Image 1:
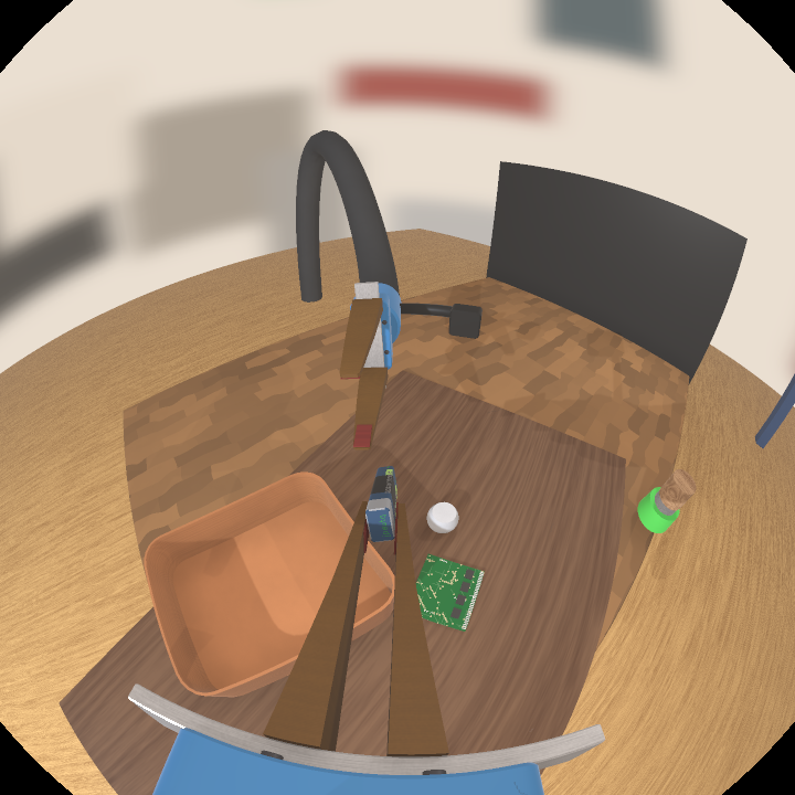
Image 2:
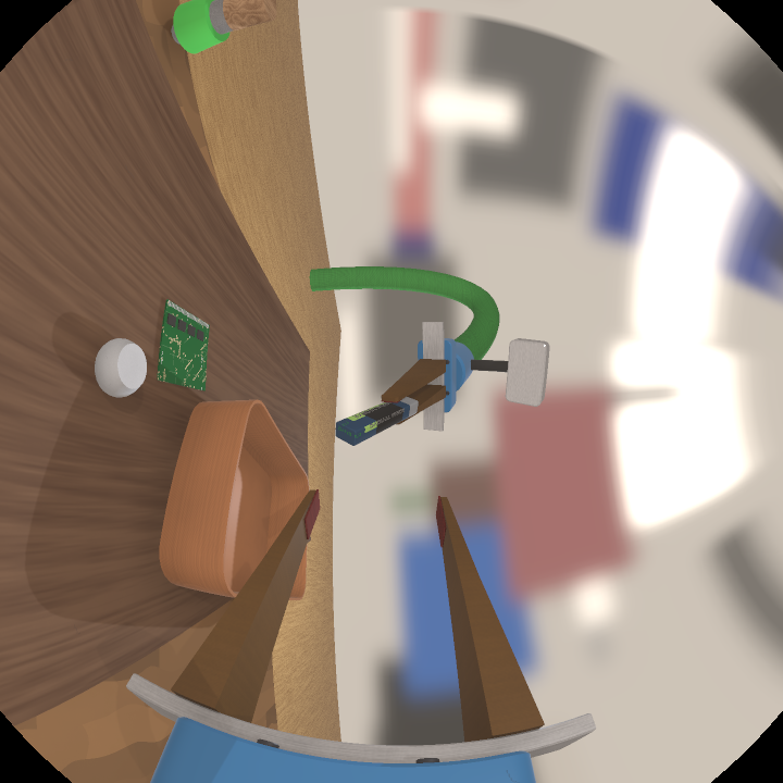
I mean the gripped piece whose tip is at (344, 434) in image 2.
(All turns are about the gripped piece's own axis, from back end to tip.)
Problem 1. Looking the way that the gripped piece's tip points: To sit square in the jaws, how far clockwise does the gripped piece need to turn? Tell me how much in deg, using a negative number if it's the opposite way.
11.7

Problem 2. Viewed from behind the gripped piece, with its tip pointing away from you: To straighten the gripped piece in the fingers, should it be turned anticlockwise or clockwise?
Clockwise

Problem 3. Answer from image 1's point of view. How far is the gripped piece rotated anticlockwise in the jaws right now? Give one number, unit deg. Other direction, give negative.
11.7
